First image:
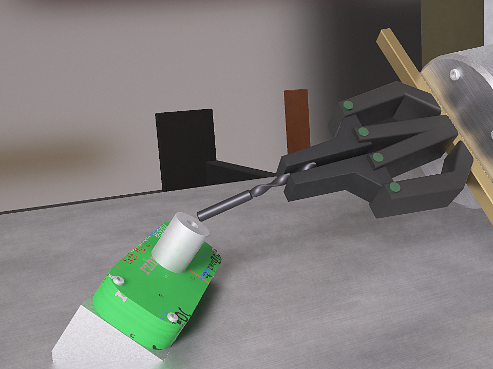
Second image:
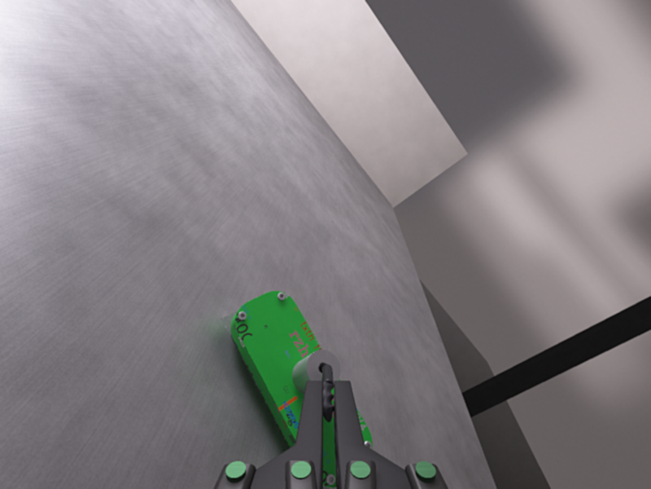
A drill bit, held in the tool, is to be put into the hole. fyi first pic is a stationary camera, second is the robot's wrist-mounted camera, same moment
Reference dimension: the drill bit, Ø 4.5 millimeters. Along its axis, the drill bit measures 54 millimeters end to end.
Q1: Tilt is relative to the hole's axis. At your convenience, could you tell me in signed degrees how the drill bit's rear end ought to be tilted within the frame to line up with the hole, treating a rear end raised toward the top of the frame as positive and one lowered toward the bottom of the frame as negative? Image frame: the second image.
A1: +12°

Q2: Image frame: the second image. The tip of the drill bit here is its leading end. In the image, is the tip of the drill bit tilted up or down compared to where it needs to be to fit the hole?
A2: up

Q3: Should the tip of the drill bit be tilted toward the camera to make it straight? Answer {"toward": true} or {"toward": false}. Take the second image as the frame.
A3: {"toward": true}

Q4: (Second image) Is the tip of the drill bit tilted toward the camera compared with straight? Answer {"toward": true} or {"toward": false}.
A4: {"toward": false}

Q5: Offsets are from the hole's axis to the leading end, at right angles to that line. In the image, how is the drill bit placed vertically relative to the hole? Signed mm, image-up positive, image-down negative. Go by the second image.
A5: -1 mm

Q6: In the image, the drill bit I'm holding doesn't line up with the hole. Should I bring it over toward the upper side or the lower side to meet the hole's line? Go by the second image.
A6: upper

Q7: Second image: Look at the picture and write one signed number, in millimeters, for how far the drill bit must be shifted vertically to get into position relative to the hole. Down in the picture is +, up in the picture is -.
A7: -1 mm
